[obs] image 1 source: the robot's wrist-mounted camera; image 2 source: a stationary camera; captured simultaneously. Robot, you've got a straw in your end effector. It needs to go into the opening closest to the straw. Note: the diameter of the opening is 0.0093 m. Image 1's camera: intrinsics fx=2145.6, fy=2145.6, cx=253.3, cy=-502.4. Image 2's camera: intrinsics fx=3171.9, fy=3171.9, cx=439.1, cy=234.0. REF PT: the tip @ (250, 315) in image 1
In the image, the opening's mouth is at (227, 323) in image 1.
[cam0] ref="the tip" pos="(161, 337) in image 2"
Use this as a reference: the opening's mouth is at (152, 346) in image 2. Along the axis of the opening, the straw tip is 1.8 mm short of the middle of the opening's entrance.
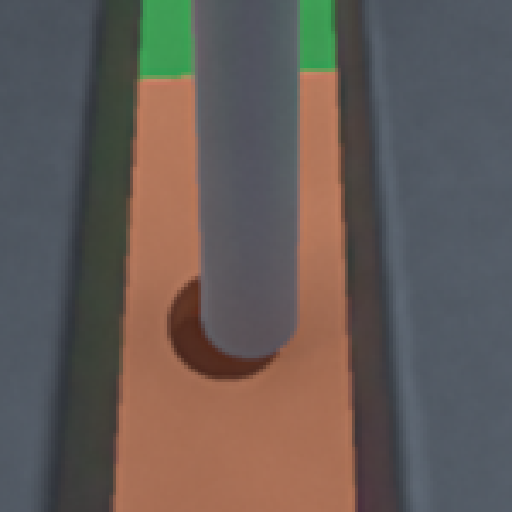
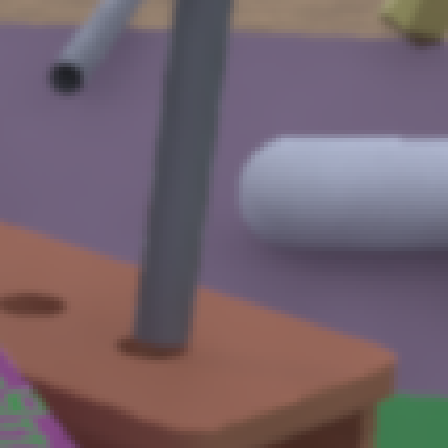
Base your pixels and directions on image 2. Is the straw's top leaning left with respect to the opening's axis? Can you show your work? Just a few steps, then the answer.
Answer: Tip at (161, 337)
30 mm back along its center line: (191, 103)
If it were straight, that would be at (172, 106)
The difference has a component of 18.8 px right
At about 8.19 px/mm, that's 18.8 / 8.19 = 2.3 mm
Its top leans asin(2.3 / 30) = 4° that way, so its tip points left
Answer: No
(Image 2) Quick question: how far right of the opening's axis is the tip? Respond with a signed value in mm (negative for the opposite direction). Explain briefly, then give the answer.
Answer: Tip at (161, 337), opening at (152, 346)
Gap along the axis ≈ 1.8 mm
Pushed straight in, it lands at (160, 351)
Its miss has a component of 8.1 px right
Scale that way ≈ 8.01 px/mm
Offset = 8.1 / 8.01 = 1.0 mm
Answer: 1.0
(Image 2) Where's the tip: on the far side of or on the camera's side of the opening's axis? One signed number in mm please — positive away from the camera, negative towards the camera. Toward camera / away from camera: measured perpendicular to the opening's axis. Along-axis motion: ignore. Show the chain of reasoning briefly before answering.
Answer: Image 2: tip at (161, 337), opening at (152, 346)
Image 1: tip at (250, 315), opening at (227, 323)
Let g be the gap along the axis, d the offset away from image 2's camera, and s the offset to the right in image 2
s ≈ 1.0 mm
In image 2 it looks 1.2 mm out along the axis: 0.94 g + 0.34 d = 1.2
In image 1 it looks 1.8 mm across the axis (right is positive): -0.68 d + 0.73 s = 1.8
Solving: g = 1.8 mm, d = -1.6 mm
Answer: -1.6
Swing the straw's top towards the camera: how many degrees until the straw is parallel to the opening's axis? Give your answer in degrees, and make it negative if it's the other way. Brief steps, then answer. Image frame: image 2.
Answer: If it were straight, the straw would be seen about 70° from end-on
It's seen about 76° from end-on
Its top leans 76 - 70 = 6° away from the camera, so its tip points towards the camera
Answer: 6
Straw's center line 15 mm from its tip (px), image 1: (248, 184)
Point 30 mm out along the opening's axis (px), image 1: (223, 92)
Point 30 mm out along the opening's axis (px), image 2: (163, 116)
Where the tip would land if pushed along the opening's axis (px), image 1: (250, 327)
